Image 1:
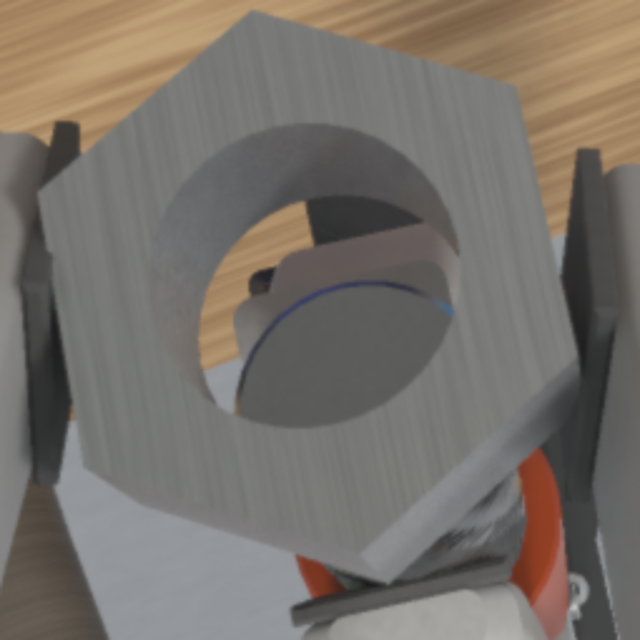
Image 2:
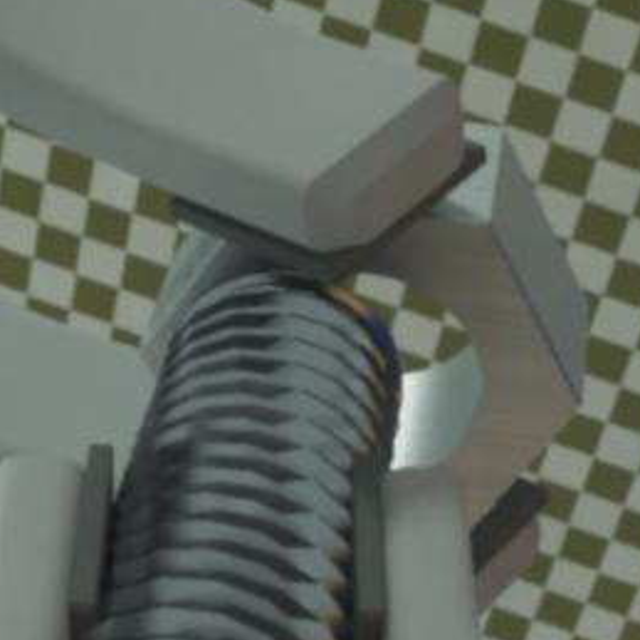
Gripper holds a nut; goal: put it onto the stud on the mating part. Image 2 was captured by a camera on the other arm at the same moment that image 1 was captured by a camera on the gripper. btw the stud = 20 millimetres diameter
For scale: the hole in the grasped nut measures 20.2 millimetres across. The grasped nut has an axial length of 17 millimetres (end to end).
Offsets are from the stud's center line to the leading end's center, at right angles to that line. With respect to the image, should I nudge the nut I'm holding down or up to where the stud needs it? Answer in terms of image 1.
down
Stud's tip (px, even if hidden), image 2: (287, 367)
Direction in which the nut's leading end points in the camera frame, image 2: [-0.06, 0.57, -0.82]
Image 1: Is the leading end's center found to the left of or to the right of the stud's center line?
Left
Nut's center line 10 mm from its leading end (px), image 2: (373, 319)
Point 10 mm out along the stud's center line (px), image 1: (352, 381)
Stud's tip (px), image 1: (366, 409)
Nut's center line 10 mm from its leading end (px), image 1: (319, 298)
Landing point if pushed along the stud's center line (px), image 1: (339, 332)
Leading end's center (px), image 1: (338, 330)
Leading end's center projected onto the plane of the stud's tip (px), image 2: (359, 384)
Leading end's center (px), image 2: (359, 380)
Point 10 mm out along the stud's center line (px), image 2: (304, 304)
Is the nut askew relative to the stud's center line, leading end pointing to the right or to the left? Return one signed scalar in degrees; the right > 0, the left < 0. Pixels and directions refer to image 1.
1.2
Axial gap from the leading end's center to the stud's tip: 1 mm
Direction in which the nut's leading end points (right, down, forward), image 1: [0.03, 0.25, 0.97]
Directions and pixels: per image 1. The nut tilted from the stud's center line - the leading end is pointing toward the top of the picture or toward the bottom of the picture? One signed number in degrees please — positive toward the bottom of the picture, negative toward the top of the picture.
0.0
